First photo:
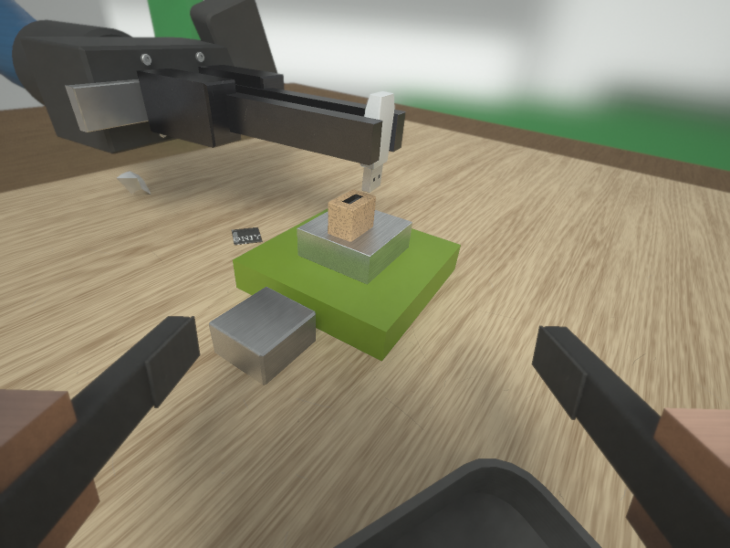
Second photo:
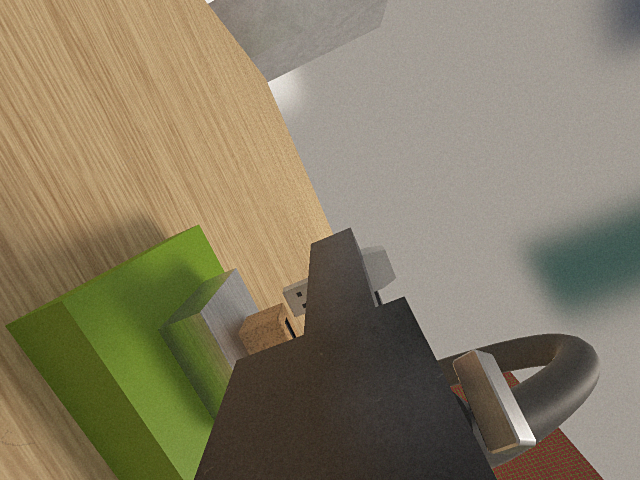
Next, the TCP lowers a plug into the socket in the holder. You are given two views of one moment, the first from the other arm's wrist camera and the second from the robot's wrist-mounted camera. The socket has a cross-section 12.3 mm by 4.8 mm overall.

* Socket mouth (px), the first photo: [352, 198]
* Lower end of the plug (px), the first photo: [371, 188]
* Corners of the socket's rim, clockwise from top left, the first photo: [341, 201], [355, 193], [363, 196], [349, 204]
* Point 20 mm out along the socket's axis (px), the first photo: [355, 156]
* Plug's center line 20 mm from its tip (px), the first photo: [375, 146]
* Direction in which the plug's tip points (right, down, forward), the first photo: [-0.10, 0.81, 0.58]
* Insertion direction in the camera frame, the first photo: [-0.07, 0.82, 0.56]
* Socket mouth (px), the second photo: [292, 332]
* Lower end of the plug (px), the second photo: [288, 302]
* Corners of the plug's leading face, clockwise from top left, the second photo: [282, 287], [295, 312], [295, 318], [281, 292]
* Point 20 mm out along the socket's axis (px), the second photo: [339, 314]
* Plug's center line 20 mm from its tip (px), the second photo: [335, 283]
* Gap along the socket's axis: 3.2 mm
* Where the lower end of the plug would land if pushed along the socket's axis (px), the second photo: [281, 305]
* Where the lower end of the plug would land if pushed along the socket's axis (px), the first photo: [370, 194]

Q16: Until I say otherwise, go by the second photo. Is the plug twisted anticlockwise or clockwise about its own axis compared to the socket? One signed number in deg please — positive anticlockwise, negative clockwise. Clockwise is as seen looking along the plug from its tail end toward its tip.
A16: 4.0

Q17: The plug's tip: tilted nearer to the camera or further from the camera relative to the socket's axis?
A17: Nearer

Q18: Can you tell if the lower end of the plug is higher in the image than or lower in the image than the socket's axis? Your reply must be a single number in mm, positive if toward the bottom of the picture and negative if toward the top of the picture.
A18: -11.2

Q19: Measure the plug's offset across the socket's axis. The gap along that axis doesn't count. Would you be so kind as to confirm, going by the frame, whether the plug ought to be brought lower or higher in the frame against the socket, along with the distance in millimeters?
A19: Lower, 11.2 mm

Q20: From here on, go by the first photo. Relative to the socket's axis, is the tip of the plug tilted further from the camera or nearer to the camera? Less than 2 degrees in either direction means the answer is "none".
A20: none
